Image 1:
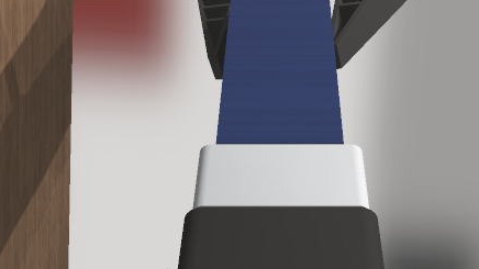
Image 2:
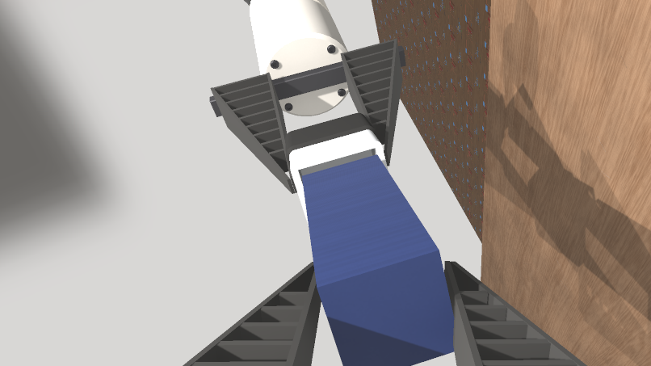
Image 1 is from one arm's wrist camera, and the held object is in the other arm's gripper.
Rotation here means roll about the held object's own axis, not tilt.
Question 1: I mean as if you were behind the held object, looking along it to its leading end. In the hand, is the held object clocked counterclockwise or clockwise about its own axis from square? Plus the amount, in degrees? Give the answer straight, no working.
Counterclockwise, 13.3°

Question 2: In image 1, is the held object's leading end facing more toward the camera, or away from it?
Toward

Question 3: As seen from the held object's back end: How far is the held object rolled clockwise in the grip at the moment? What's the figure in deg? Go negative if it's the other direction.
-13.3
